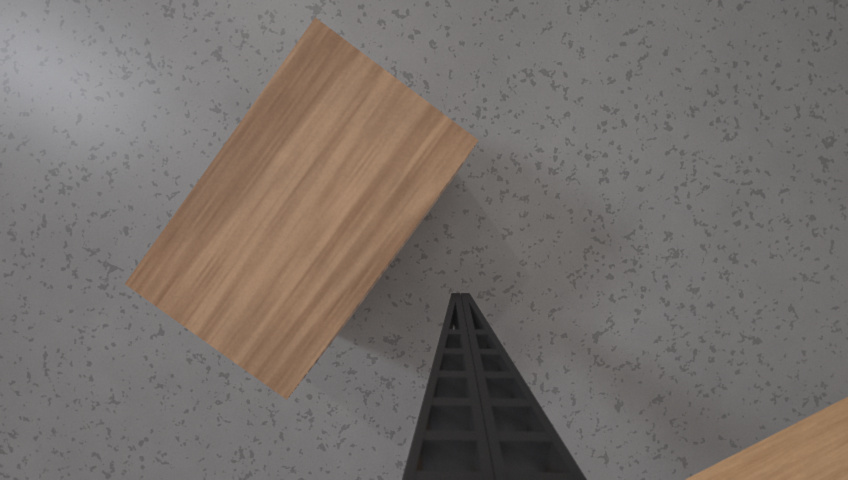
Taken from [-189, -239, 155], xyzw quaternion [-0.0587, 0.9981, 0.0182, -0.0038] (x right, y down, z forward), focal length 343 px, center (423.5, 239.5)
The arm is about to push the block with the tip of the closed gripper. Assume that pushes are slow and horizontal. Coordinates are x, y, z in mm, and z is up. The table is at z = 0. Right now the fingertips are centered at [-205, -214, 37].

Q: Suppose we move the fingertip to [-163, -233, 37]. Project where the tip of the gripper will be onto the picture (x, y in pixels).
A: [346, 235]

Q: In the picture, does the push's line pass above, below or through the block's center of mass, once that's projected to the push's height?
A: Through it

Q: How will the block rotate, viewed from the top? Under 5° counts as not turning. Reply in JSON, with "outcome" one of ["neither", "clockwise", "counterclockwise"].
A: {"outcome": "neither"}

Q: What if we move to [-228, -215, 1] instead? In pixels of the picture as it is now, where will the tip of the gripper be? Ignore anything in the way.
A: [502, 292]
